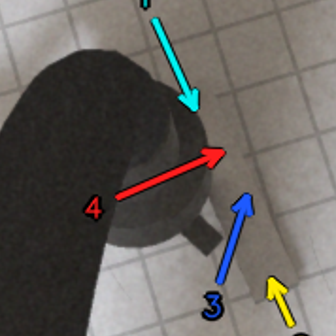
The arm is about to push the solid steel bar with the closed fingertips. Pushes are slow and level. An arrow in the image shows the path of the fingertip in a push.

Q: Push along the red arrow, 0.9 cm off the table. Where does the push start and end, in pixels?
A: From (118, 197) to (220, 152)

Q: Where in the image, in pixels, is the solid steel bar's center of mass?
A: (230, 190)

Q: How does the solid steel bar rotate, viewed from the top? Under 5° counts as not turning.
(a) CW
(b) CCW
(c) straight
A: a
